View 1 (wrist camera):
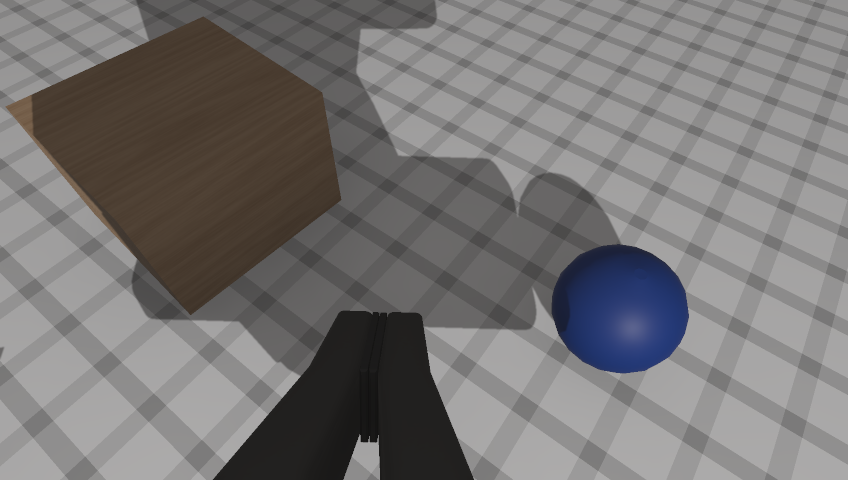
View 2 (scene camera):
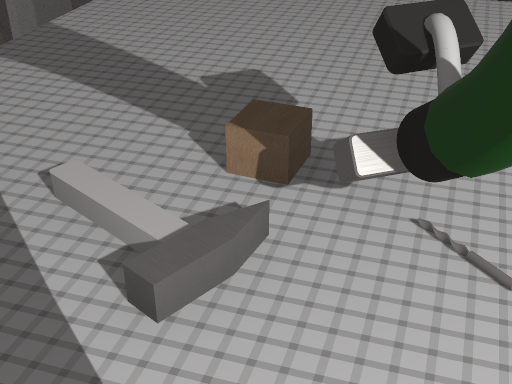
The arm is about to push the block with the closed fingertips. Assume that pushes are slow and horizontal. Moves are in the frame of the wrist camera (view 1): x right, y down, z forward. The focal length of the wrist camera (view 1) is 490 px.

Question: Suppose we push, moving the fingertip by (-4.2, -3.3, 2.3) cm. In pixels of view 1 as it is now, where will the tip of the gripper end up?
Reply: (246, 218)

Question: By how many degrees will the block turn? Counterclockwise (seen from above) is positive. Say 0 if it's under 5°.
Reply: 0
